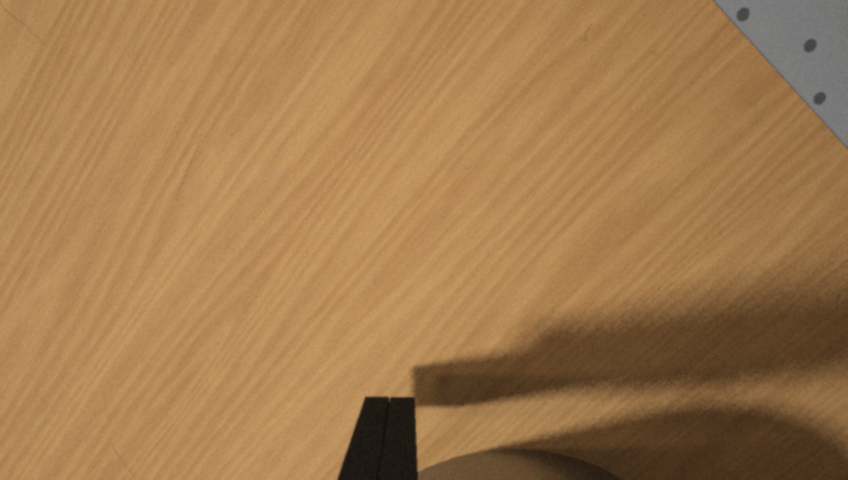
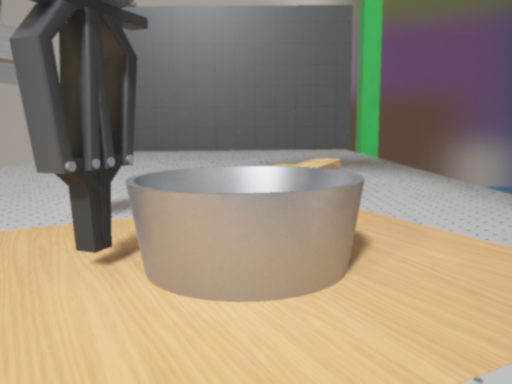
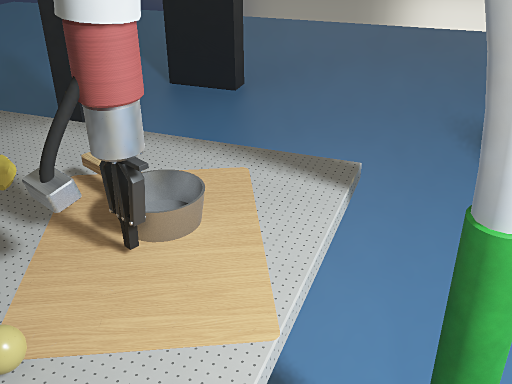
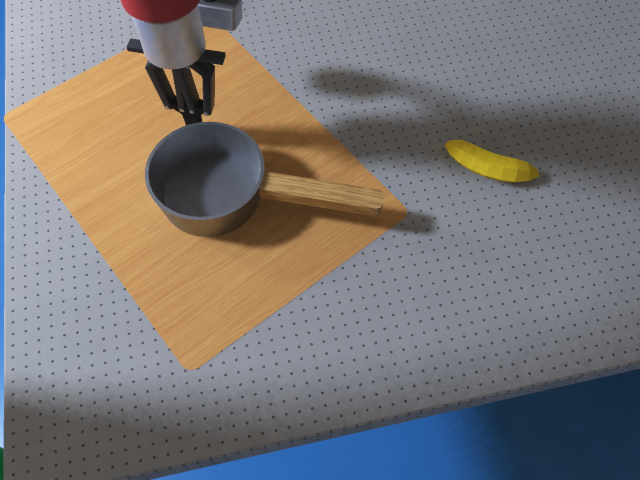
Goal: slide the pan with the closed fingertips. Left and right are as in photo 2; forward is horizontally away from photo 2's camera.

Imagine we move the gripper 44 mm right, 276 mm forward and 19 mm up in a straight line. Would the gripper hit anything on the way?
No
